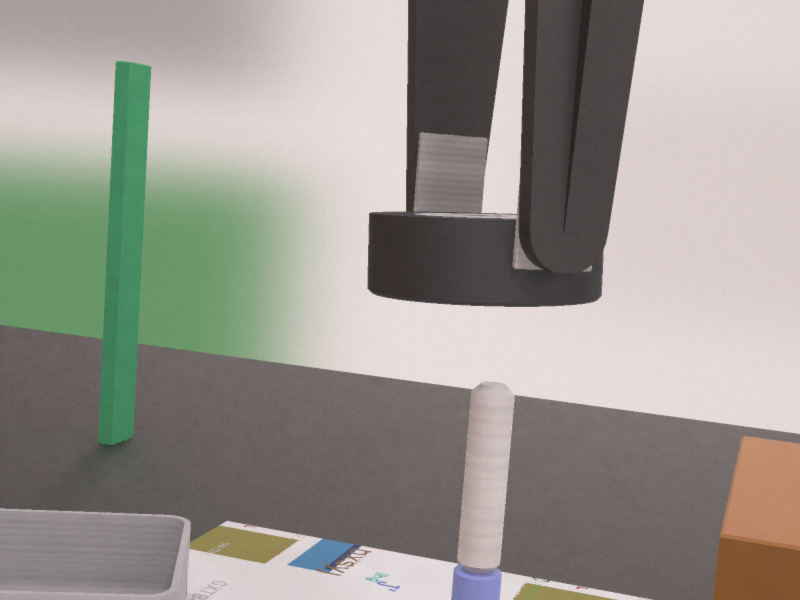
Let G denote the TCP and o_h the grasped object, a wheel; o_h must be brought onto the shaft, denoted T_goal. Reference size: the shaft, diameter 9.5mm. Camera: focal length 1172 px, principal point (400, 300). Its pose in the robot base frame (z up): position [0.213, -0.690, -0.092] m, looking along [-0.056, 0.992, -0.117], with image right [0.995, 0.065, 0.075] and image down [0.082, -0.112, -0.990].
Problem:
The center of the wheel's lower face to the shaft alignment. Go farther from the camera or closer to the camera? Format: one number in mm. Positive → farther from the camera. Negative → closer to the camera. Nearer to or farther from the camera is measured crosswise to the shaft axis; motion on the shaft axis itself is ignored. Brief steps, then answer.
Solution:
Leading end at (483, 294), shaft at (493, 384)
Gap along the axis ≈ 18.8 mm
Pushed straight on, it lands at (476, 377)
Its miss has a component of 4.7 px farther from the camera
Scale that way ≈ 0.81 px/mm
Offset = 4.7 / 0.81 = 5.8 mm
Final answer: -5.8
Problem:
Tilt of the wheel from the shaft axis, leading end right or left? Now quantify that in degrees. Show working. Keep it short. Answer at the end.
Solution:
Leading end at (483, 294)
10 mm back along its center line: (485, 249)
If it were straight, that would be at (487, 249)
The difference has a component of 2.3 px left
At about 4.54 px/mm, that's 2.3 / 4.54 = 0.5 mm
Its tail end leans asin(0.5 / 10) = 3° that way, so its leading end points right
Final answer: 3 degrees right
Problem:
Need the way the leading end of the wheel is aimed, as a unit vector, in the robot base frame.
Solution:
[0.05, -0.01, -1.00]
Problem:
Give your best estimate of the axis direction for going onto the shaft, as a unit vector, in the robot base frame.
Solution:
[0.00, 0.00, -1.00]
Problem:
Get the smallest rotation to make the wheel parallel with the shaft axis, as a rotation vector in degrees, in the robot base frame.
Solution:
[1, 3, 0]
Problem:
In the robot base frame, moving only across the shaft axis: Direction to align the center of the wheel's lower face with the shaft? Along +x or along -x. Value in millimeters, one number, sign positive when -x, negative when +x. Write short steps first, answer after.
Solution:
Move right ≈ 3.9 mm, along [1.00, -0.02, 0.00]
Move farther from the camera ≈ -5.9 mm, along [0.02, 1.00, 0.00]
x: 3.9 × 1.0 + -5.9 × 0.02 = 3.8 mm
Final answer: -3.8
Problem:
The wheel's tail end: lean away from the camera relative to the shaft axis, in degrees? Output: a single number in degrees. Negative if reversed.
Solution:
1
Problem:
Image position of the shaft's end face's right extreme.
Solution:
(506, 385)
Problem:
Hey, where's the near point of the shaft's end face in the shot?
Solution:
(493, 386)
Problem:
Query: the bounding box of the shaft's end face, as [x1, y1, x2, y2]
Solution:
[480, 381, 506, 386]
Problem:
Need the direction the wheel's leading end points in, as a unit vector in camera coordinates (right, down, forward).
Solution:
[-0.03, 0.99, 0.10]
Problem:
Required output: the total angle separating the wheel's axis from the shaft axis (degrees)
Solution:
3
